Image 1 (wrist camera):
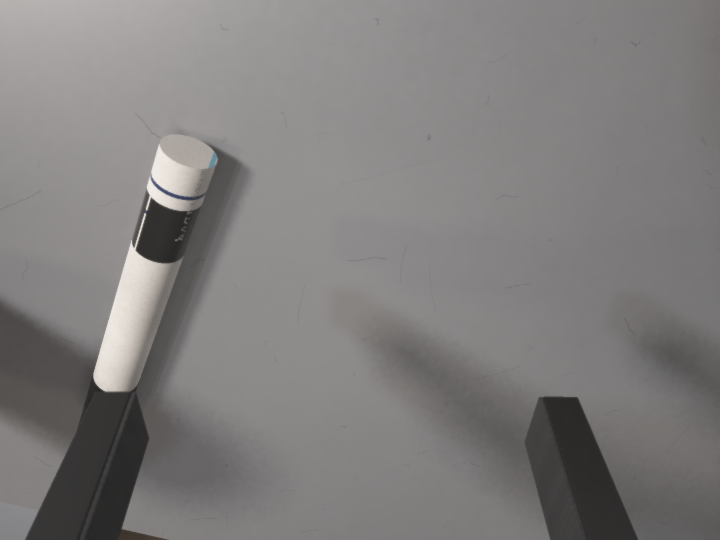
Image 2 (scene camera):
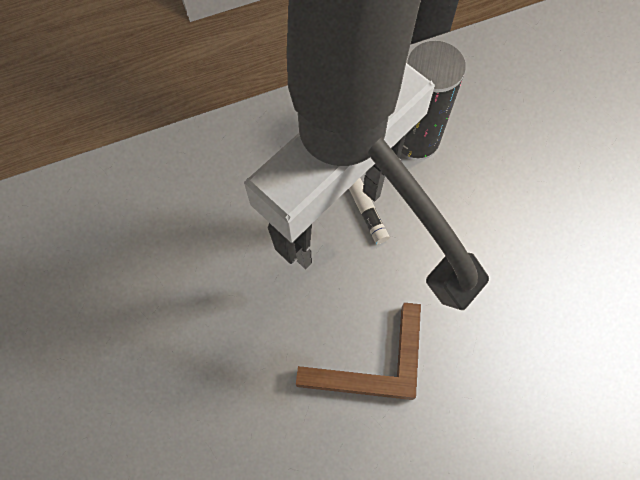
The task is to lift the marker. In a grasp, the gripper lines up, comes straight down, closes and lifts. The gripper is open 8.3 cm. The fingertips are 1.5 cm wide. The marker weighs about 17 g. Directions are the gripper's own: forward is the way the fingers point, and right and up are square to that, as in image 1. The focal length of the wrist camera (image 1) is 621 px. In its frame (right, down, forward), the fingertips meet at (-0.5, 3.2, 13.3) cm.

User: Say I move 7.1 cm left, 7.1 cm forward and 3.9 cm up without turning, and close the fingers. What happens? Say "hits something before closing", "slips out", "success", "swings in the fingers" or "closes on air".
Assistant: closes on air

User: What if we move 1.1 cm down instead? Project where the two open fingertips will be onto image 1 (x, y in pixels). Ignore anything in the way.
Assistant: (152, 447) and (521, 450)

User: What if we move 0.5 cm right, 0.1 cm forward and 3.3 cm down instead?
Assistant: (190, 500) and (524, 503)

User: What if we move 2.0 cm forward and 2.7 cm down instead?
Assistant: (181, 418) and (493, 421)

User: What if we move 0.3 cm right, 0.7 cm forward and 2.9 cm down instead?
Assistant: (184, 470) and (513, 473)

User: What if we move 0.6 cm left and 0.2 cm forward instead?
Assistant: (117, 406) and (501, 410)

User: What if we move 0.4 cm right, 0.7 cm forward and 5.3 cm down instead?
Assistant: (199, 519) and (499, 521)
